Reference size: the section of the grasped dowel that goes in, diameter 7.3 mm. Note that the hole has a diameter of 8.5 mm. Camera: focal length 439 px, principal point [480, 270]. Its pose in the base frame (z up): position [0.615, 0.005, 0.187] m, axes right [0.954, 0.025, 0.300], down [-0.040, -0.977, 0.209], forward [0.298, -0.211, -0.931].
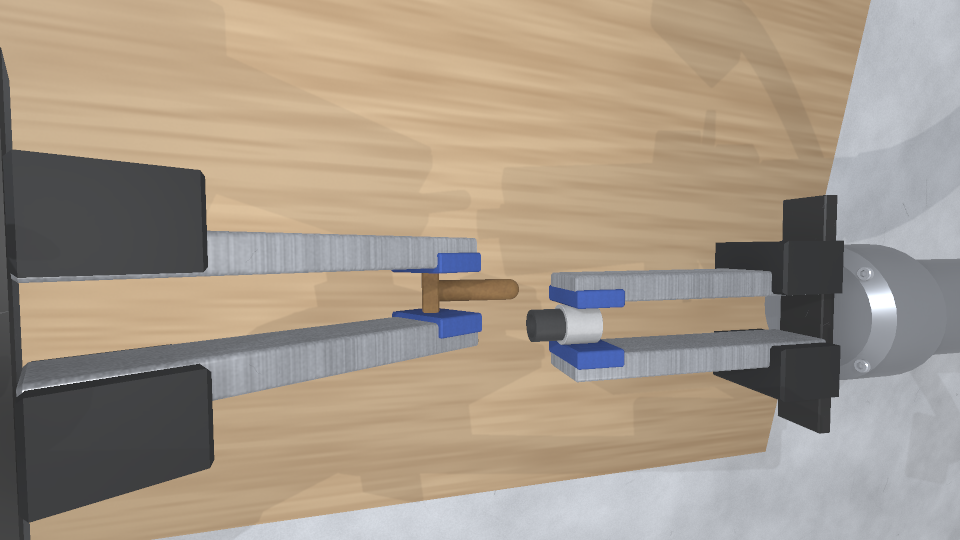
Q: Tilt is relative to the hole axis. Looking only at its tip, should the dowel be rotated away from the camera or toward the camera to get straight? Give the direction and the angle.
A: Away from the camera, 4°

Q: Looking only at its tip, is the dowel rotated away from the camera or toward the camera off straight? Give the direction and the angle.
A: Toward the camera, 4°

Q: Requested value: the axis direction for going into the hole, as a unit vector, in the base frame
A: [1.00, 0.00, 0.09]

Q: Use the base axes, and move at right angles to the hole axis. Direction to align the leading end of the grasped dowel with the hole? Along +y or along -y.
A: -y

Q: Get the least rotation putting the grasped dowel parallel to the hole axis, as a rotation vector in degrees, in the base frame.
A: [0, 4, -1]

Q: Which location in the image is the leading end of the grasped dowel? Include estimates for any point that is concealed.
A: [518, 288]

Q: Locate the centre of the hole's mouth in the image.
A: [531, 325]

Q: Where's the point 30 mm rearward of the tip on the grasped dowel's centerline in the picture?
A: [432, 291]

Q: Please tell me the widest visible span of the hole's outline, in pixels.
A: 24 px

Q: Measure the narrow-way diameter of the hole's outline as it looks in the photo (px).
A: 8 px

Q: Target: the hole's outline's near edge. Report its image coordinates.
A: [535, 326]

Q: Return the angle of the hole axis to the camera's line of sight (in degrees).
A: 72°

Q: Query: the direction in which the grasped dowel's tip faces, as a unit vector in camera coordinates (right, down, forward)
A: [0.99, -0.02, 0.14]

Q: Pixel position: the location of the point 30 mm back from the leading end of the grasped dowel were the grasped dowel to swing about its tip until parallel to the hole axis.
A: [433, 291]

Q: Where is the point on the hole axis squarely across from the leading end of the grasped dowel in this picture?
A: [519, 326]
